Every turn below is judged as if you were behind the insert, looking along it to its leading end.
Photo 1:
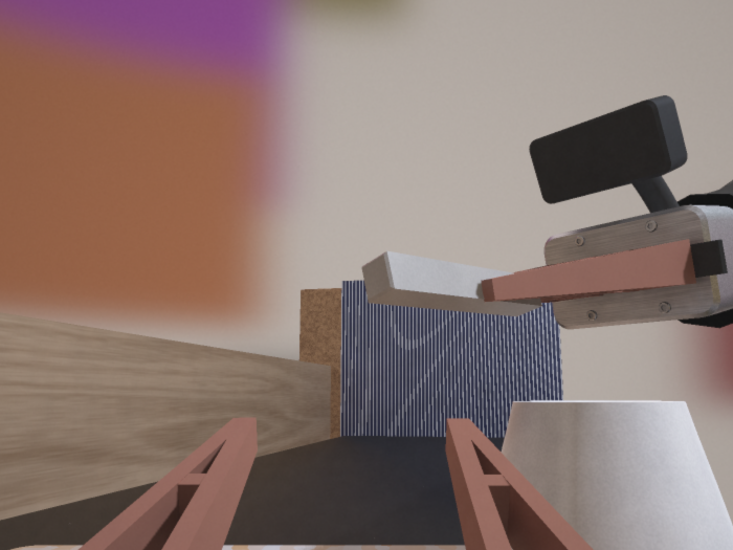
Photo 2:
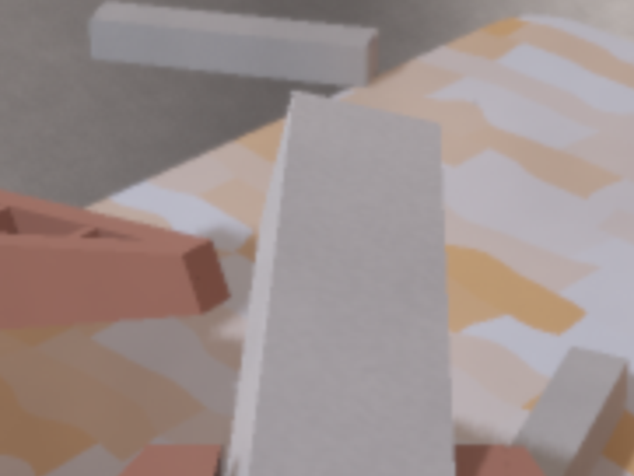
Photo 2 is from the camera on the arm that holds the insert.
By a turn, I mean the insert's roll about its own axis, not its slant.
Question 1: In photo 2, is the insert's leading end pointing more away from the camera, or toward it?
Away
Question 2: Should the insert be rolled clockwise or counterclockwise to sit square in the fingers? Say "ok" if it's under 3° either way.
Counterclockwise
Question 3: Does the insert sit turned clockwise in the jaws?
Yes
